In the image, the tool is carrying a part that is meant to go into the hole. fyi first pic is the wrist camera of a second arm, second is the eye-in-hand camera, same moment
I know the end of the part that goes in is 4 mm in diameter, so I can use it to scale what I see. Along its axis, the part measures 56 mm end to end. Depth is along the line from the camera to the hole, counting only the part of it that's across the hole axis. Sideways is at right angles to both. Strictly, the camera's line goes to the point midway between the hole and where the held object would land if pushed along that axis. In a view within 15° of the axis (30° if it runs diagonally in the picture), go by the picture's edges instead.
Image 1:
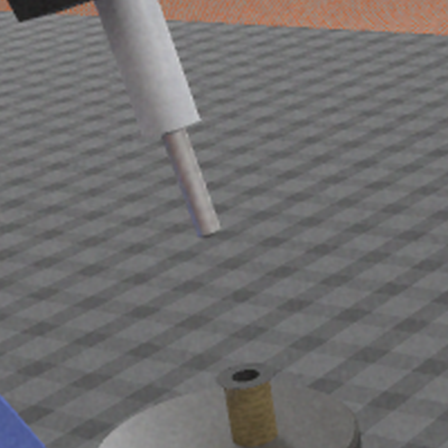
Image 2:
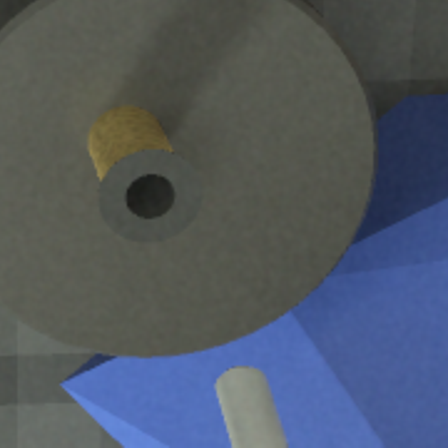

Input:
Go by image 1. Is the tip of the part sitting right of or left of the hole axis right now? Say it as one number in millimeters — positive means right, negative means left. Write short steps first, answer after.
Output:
Tip at [210, 235], hole at [245, 375]
Gap along the axis ≈ 25.5 mm
Pushed straight in, it lands at [233, 377]
Its miss has a component of 12.3 px left
Scale that way ≈ 6.07 px/mm
Offset = 12.3 / 6.07 = 2.0 mm
So: -2.0
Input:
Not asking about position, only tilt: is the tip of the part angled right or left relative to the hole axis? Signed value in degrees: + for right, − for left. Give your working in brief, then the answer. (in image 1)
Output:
Tip at [210, 235]
30 mm back along its center line: [145, 55]
If it were straight, that would be at [180, 52]
The difference has a component of 35.6 px left
At about 6.63 px/mm, that's 35.6 / 6.63 = 5.4 mm
Its tail end leans asin(5.4 / 30) = 10° that way, so its tip points right
So: +10
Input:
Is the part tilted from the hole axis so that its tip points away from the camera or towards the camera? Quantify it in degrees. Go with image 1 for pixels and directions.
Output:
Towards, 11°
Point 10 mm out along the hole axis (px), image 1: [236, 321]
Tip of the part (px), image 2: [239, 377]
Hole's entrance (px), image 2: [150, 196]
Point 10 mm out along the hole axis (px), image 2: [175, 253]
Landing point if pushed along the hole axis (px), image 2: [164, 210]
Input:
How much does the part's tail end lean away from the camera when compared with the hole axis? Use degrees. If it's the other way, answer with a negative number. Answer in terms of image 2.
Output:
+14
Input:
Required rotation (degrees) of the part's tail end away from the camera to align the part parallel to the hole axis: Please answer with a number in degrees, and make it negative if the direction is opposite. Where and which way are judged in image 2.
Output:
-14
